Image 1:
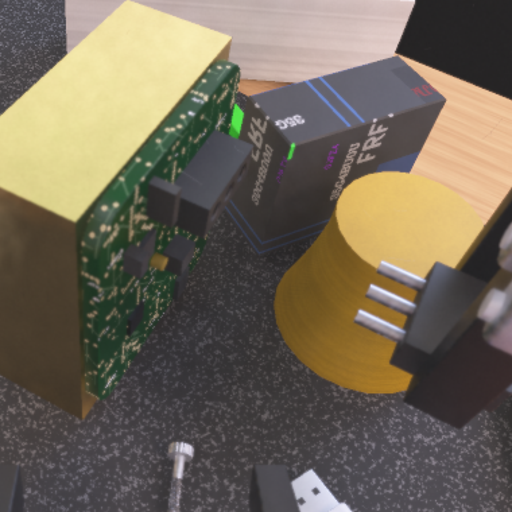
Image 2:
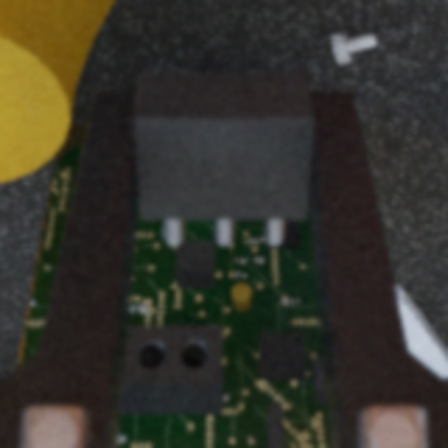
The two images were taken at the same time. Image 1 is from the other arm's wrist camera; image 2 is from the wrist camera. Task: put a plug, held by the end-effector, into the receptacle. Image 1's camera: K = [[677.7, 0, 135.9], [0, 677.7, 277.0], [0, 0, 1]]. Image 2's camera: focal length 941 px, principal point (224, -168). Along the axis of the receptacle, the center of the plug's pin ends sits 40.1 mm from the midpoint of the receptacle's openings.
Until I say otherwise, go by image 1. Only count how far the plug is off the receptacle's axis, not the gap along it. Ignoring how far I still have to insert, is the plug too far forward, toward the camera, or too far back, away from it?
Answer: It's too far forward.
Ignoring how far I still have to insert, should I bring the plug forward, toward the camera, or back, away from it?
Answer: I should bring it back.
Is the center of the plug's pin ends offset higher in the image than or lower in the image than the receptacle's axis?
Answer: Lower
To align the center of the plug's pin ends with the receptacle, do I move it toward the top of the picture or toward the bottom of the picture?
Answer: Up
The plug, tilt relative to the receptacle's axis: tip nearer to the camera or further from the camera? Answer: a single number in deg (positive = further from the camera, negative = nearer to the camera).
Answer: -0.5
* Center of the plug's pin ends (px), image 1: (368, 290)
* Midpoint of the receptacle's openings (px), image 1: (229, 191)
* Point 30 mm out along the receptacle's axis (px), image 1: (342, 239)
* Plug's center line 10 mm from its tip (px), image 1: (411, 310)
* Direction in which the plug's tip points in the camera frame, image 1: [-0.86, -0.43, 0.25]
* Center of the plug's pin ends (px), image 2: (223, 236)
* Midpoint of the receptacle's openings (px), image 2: (151, 354)
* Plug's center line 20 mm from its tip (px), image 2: (223, 153)
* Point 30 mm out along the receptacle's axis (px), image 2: (142, 259)
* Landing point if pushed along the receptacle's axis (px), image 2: (225, 367)
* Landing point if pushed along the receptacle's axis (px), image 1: (206, 219)
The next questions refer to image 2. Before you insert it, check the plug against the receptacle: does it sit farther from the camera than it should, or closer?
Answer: Closer
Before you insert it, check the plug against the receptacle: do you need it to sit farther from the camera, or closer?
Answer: Farther
